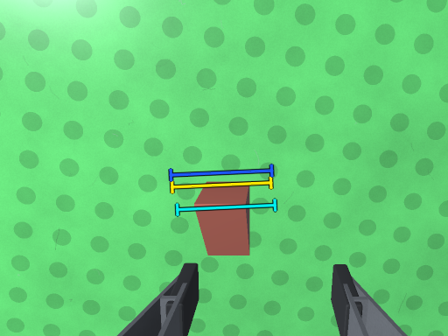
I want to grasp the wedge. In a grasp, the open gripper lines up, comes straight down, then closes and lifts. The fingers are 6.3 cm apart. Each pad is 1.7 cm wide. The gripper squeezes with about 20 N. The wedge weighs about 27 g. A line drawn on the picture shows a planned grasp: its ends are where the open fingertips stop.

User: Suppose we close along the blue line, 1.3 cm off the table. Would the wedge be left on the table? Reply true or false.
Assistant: true
